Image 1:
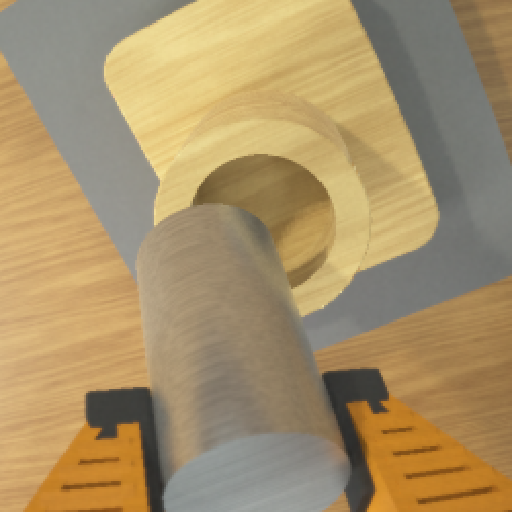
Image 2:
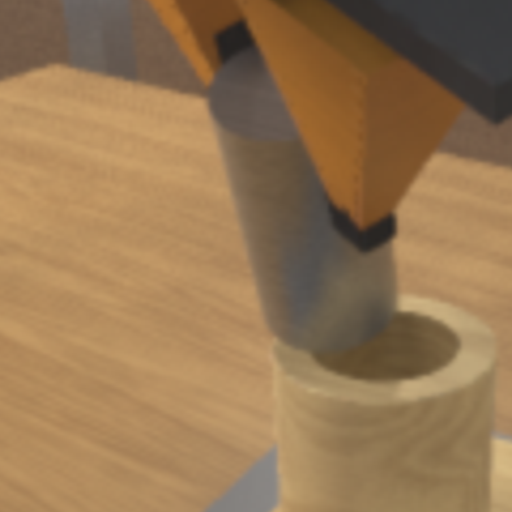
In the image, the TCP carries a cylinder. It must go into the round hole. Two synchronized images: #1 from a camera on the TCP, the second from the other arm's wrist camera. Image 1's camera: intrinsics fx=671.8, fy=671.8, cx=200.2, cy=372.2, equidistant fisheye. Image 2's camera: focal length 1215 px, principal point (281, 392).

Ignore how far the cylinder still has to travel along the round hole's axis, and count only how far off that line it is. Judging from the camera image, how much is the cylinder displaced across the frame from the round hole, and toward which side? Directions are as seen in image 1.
9.2 mm toward the left
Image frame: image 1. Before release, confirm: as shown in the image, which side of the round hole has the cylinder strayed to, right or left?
Left
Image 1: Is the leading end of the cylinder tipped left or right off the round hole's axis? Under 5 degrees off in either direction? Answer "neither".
left
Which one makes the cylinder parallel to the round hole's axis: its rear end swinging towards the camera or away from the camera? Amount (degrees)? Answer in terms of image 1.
towards, 15 degrees
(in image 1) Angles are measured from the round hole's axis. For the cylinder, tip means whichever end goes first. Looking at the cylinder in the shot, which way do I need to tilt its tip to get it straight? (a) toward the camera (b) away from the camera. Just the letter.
b
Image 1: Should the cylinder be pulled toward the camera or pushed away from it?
pulled
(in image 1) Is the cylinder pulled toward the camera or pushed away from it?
pushed
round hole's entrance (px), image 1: (261, 226)
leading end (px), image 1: (206, 262)
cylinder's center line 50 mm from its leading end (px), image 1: (257, 485)
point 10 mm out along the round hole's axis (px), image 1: (260, 243)
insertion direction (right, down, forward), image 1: [0.11, -0.51, 0.85]
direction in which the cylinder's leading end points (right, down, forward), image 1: [-0.14, -0.73, 0.66]
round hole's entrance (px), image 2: (383, 343)
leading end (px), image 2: (330, 299)
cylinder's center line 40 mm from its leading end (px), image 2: (298, 138)
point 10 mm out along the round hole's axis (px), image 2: (383, 296)
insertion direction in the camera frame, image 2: [0.05, 0.86, 0.51]
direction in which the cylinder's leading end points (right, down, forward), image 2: [0.16, 0.61, 0.77]
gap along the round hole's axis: 7.0 mm
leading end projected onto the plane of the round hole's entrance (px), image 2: (330, 331)
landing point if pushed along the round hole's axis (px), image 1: (210, 249)
